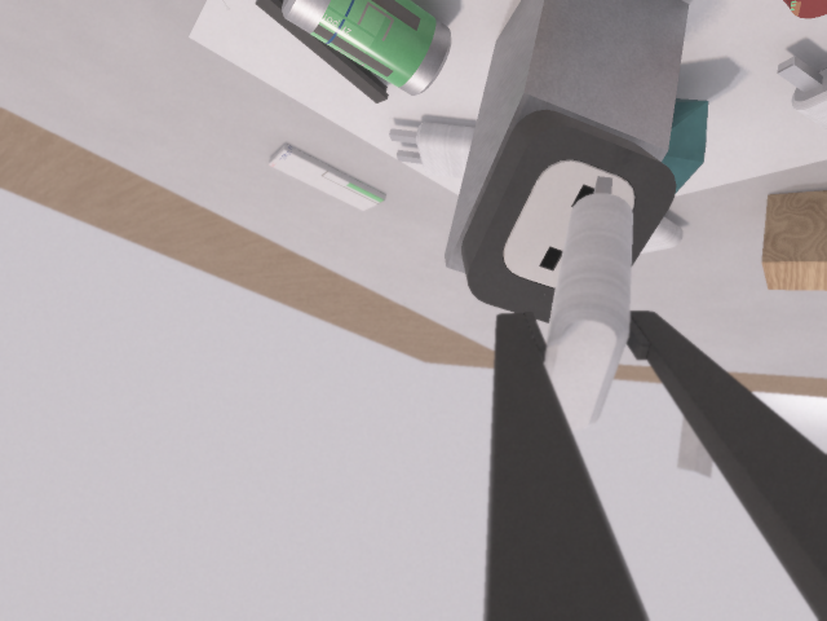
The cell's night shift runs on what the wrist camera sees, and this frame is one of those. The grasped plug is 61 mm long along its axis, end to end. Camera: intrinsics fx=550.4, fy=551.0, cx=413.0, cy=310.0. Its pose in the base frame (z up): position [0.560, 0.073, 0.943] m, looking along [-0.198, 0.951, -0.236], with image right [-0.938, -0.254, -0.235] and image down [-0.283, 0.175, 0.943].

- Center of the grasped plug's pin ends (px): [595, 218]
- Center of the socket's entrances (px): [567, 229]
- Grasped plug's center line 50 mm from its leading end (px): [580, 343]
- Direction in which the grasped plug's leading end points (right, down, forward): [0.29, -0.69, 0.67]
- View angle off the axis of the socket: 28°
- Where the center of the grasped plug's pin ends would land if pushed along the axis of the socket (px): [582, 203]
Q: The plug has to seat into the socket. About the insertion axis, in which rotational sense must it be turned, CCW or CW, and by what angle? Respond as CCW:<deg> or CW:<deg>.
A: CW:20
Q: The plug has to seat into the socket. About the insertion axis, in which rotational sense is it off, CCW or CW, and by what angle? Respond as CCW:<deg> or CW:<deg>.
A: CCW:20
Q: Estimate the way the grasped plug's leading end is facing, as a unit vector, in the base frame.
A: [-0.21, 0.44, -0.87]
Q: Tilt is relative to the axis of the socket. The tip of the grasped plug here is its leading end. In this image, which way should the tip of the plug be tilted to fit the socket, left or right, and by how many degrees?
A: Left, 18 degrees
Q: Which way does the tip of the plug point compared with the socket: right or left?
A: Right
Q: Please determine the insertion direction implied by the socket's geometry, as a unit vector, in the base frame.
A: [0.00, 0.72, -0.69]
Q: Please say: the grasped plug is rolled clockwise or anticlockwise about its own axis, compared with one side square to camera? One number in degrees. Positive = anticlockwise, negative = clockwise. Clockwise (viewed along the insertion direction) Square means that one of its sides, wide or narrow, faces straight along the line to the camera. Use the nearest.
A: -6
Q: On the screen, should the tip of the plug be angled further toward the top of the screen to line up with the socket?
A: No
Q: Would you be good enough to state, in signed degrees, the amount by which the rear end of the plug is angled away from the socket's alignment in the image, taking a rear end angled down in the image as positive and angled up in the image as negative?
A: +13°
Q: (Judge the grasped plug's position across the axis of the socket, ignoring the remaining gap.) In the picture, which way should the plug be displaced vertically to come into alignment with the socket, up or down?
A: Down
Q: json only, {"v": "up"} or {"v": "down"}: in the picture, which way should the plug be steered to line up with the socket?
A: {"v": "down"}
